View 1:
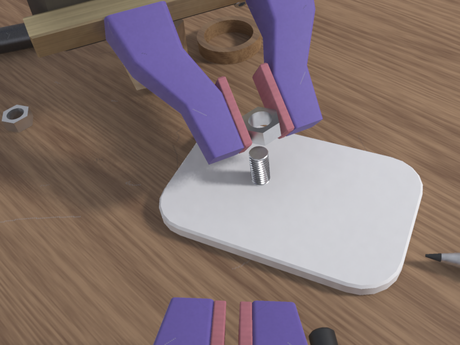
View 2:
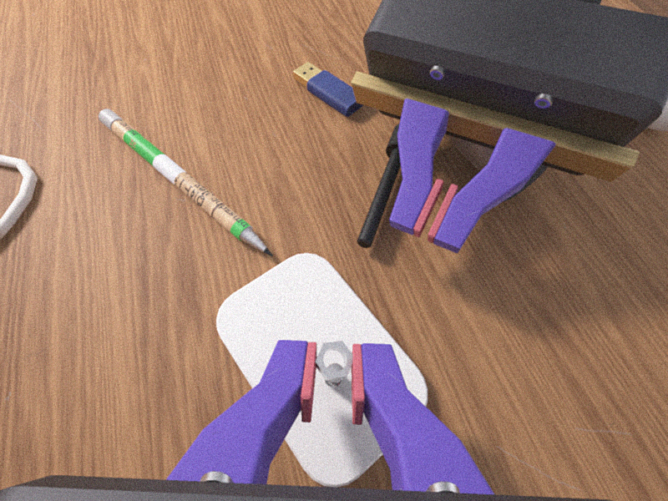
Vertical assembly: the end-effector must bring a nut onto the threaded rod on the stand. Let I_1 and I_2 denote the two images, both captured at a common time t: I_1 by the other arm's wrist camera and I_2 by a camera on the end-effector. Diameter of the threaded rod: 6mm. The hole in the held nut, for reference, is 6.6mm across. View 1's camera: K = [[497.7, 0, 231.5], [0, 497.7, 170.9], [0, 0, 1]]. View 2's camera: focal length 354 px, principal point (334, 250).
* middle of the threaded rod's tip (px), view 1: (258, 152)
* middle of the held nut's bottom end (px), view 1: (262, 132)
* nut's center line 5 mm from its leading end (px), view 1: (260, 119)
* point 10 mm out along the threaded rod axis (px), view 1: (256, 127)
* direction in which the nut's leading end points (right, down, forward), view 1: [0.18, 0.66, 0.73]
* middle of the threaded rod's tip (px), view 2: (334, 372)
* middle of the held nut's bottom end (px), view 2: (332, 361)
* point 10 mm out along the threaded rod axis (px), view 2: (337, 366)
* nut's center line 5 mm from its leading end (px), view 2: (335, 359)
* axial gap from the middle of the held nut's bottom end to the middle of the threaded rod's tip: 0.0086 m
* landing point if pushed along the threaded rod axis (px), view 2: (331, 367)
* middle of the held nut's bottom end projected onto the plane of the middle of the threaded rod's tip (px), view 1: (264, 154)

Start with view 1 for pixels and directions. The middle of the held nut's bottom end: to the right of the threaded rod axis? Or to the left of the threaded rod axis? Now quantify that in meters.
right, 0.0017 m

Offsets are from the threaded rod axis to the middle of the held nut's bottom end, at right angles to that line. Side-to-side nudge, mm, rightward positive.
-1.7 mm

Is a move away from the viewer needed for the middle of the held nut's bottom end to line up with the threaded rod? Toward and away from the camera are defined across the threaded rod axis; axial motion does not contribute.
yes

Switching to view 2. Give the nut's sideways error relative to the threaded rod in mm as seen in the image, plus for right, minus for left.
-1.1 mm

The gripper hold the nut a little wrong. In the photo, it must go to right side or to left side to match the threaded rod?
Right side
